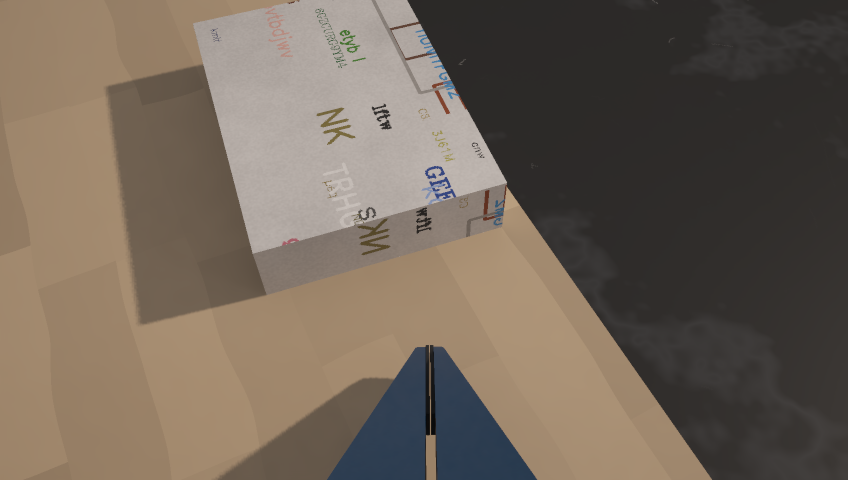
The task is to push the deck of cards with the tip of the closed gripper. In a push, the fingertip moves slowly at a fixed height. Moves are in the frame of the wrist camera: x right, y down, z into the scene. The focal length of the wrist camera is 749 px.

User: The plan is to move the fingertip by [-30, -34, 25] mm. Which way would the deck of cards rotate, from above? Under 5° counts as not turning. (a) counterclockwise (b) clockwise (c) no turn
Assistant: b

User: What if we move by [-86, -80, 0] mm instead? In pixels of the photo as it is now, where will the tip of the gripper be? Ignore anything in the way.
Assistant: [53, 4]

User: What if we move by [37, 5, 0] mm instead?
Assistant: [592, 377]
